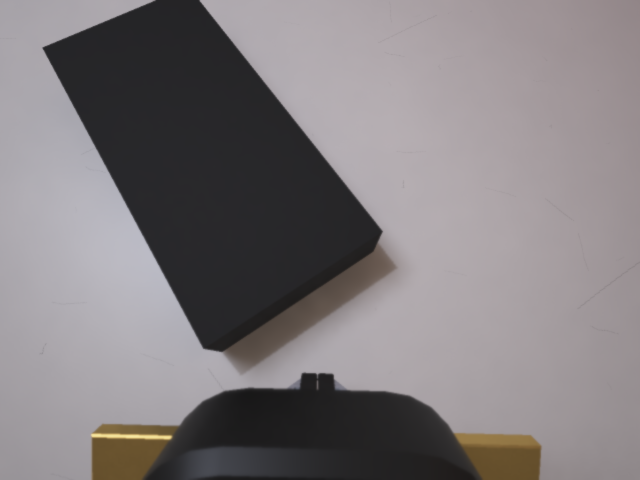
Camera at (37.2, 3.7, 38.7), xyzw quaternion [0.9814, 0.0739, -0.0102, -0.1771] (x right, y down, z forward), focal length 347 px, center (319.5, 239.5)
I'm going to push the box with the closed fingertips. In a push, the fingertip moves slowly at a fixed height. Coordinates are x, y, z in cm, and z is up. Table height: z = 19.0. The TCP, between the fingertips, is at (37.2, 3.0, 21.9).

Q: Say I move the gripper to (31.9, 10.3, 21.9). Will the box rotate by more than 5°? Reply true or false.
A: false

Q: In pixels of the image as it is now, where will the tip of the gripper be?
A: (237, 221)

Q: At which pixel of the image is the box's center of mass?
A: (203, 146)

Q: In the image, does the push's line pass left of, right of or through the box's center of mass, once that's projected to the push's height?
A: Through it
